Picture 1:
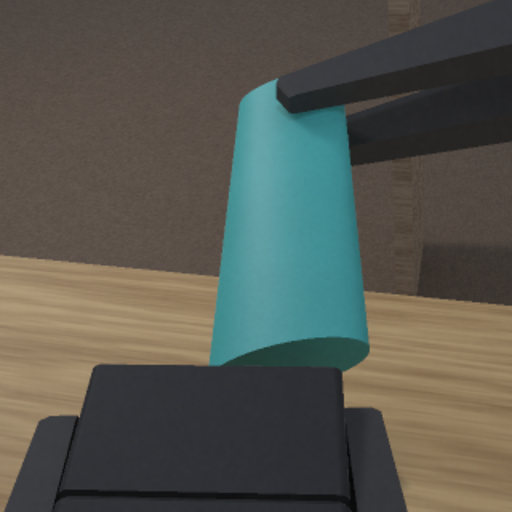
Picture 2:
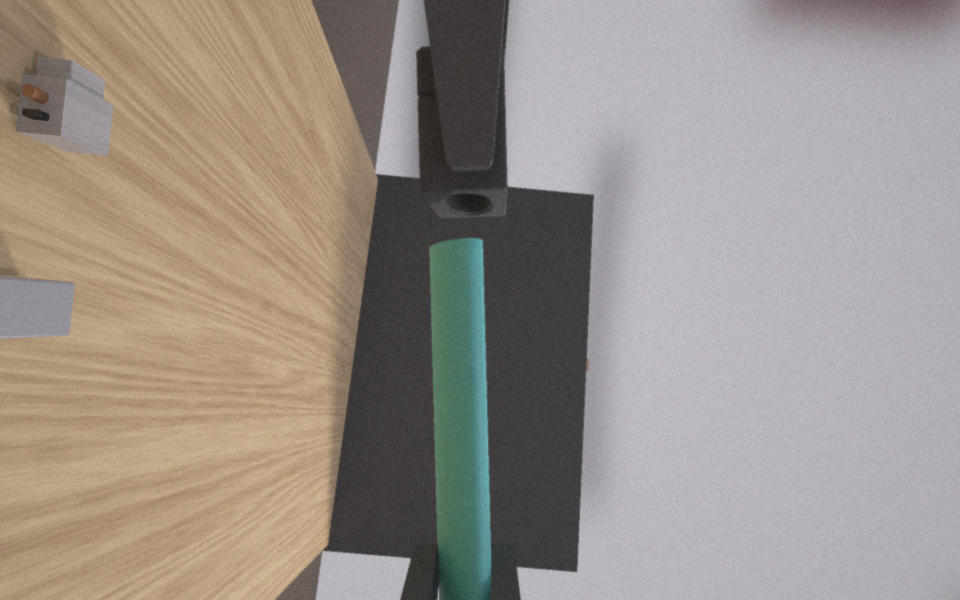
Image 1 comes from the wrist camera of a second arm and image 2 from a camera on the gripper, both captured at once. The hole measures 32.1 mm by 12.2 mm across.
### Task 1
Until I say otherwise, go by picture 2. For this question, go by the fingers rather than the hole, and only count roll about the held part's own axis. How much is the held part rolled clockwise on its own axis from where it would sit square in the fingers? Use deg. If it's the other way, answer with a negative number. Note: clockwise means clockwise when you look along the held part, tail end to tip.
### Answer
19

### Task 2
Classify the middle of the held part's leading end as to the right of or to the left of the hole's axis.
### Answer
left

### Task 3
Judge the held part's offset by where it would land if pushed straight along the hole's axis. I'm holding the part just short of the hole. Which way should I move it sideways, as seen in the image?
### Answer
Right.

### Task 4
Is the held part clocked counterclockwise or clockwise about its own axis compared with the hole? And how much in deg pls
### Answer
19° clockwise

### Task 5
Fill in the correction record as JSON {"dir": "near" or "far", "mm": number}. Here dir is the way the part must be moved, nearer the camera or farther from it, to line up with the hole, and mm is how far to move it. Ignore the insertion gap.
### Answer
{"dir": "far", "mm": 11}

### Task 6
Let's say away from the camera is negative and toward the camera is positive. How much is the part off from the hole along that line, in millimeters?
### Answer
+11 mm
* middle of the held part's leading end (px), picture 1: (287, 366)
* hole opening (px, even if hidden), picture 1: (219, 408)
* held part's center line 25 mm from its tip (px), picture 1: (288, 269)
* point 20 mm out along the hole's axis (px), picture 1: (228, 318)
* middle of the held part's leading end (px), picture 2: (454, 245)
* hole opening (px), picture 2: (468, 205)
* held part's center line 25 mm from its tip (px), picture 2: (457, 344)
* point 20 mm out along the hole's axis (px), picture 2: (470, 279)
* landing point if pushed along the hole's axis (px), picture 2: (453, 198)
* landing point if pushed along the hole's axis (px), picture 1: (286, 422)
